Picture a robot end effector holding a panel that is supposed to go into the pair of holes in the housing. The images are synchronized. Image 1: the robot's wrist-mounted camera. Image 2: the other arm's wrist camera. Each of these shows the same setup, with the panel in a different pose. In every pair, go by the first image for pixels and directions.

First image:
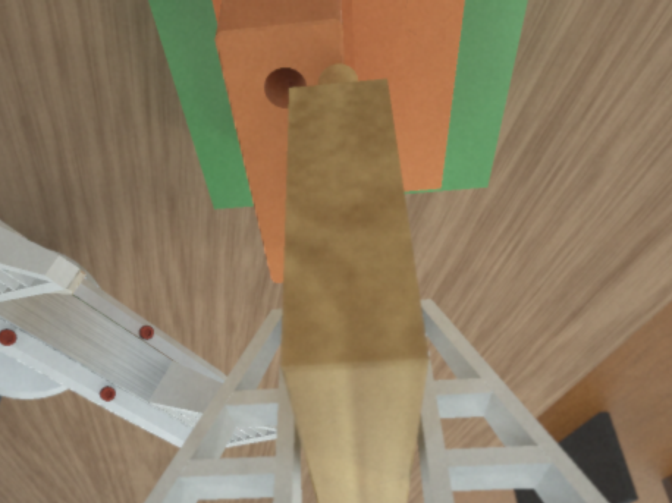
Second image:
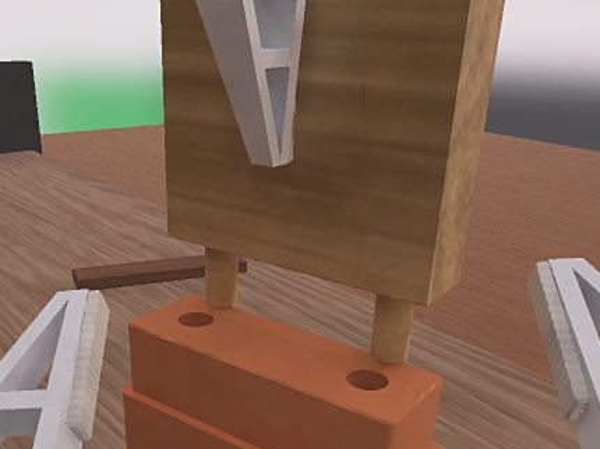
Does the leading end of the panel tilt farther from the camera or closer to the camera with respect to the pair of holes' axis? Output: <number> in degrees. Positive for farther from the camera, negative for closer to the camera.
0
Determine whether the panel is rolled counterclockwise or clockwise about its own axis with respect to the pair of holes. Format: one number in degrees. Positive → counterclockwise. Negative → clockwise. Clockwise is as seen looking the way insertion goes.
0
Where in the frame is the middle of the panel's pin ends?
[343, 178]
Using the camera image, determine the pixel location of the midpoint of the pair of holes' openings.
[299, 182]
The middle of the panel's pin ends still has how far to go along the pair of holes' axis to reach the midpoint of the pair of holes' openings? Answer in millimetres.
0.5 mm

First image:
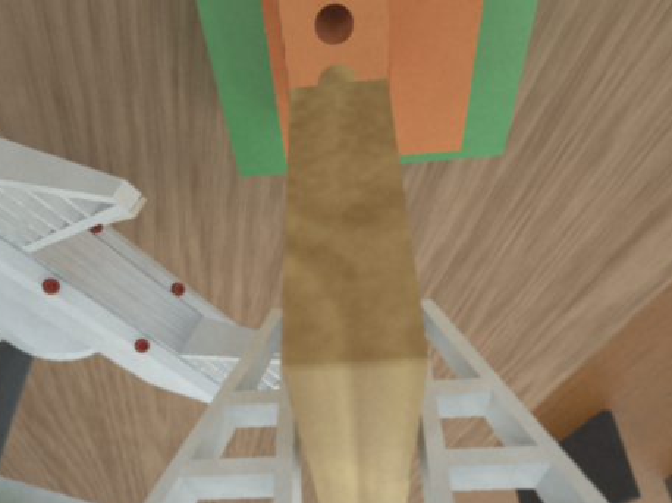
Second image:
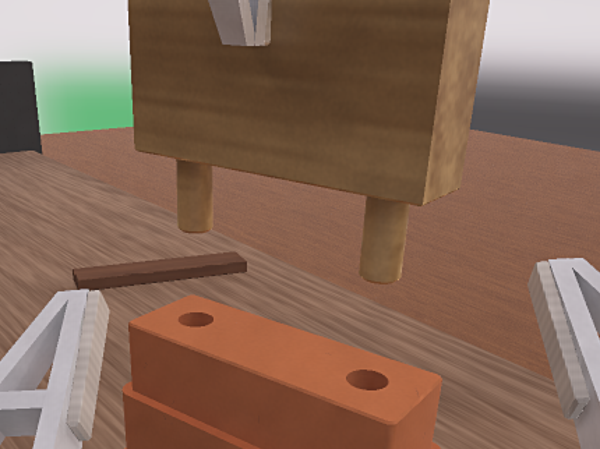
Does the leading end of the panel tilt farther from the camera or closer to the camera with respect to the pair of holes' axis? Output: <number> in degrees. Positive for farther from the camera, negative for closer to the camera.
0
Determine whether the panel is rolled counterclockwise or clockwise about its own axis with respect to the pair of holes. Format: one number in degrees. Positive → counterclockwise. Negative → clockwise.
0
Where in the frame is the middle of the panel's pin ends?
[343, 178]
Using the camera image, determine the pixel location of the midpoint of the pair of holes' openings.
[339, 121]
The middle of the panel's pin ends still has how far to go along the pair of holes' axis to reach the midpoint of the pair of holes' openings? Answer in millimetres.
18.3 mm

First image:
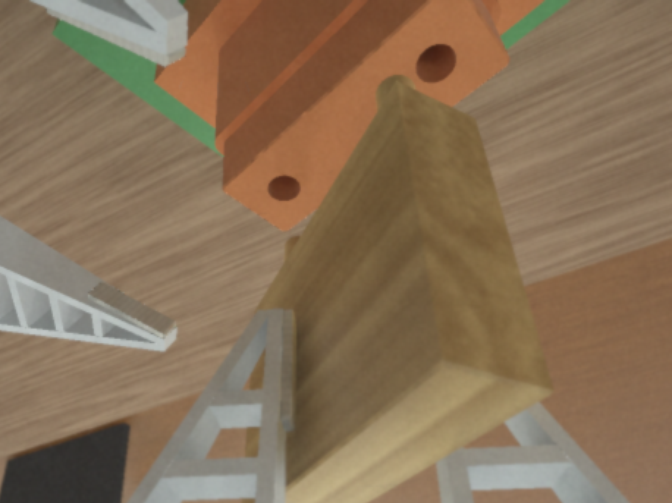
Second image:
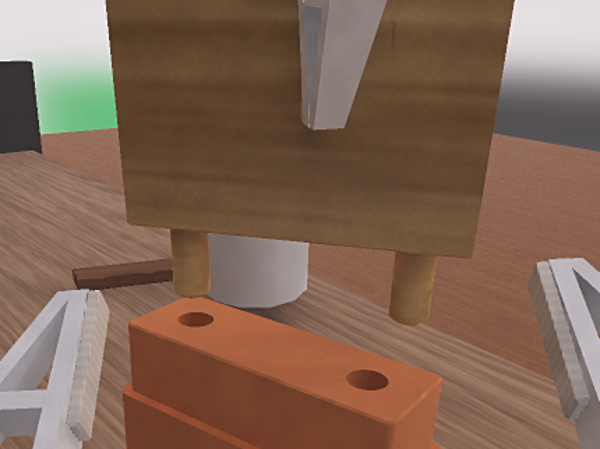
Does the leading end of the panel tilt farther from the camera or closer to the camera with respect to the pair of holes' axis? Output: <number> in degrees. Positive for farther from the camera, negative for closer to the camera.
3
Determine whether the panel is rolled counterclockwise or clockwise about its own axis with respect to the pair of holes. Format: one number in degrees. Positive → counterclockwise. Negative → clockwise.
21
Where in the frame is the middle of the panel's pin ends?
[340, 179]
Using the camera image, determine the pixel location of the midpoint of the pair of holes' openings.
[352, 132]
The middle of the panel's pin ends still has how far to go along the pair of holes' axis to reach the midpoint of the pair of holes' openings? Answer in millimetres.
9.7 mm

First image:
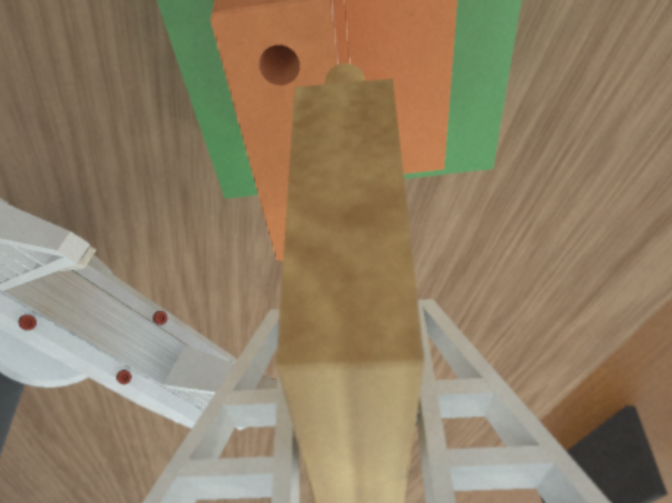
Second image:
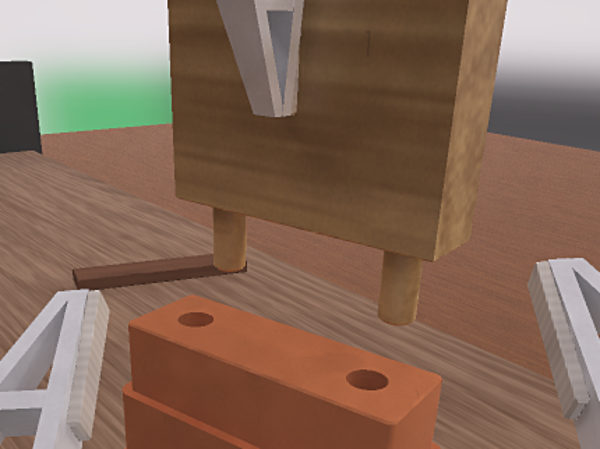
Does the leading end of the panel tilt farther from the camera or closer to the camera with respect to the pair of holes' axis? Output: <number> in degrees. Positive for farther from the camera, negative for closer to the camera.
0
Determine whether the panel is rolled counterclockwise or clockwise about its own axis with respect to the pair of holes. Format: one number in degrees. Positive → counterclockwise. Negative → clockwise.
-2
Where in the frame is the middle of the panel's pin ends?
[349, 178]
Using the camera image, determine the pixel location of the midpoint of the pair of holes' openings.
[297, 159]
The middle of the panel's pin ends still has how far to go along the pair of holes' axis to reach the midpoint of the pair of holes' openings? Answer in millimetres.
7.9 mm

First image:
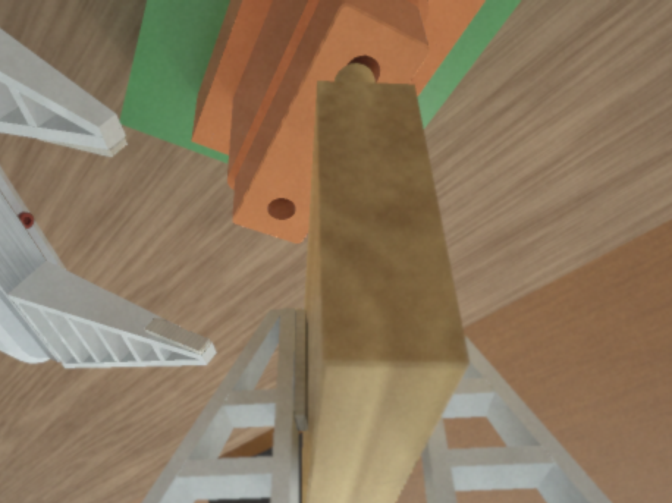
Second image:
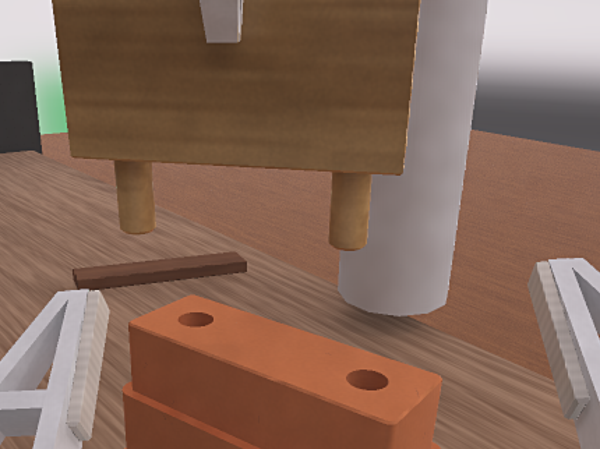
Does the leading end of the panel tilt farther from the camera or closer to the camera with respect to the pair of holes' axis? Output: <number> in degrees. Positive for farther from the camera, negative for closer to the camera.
1
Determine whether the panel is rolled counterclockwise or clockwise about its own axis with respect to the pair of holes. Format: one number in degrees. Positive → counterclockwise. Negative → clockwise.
24
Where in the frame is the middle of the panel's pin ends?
[342, 178]
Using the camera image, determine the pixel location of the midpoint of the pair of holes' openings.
[317, 149]
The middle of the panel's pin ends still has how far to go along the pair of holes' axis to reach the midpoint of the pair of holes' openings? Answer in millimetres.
18.9 mm
